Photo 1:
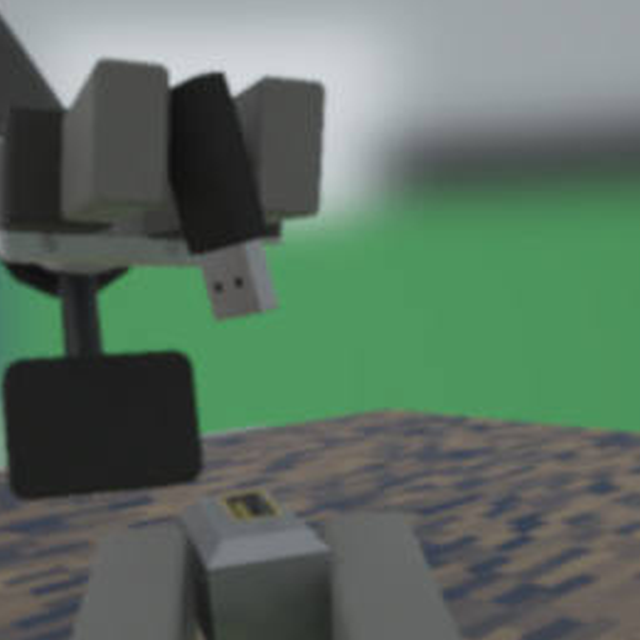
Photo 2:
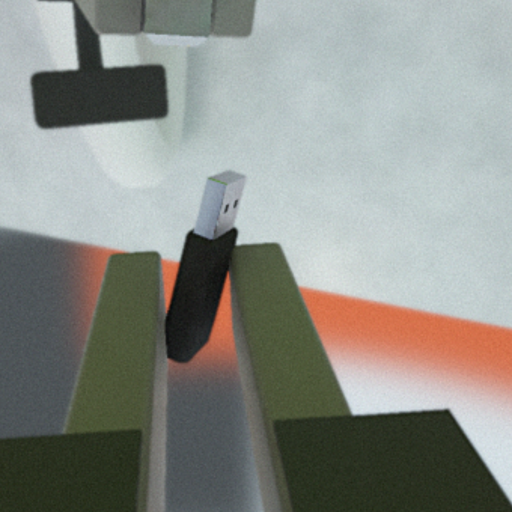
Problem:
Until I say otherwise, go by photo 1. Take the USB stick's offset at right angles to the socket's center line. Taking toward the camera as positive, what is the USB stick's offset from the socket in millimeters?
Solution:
-35 mm
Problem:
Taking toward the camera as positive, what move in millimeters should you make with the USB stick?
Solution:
35 mm
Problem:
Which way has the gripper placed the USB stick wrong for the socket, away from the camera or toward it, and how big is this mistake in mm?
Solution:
Away from the camera, 35 mm.
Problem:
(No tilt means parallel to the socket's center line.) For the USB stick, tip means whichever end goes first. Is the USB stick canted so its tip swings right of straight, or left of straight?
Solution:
Right
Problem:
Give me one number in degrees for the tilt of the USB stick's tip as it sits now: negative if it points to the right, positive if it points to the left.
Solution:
-9°
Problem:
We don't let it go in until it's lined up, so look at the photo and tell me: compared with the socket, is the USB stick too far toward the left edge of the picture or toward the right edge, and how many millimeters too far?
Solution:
Toward the right edge, 2 mm
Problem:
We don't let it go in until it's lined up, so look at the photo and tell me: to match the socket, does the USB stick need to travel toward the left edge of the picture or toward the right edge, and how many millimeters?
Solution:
Toward the left edge, 2 mm
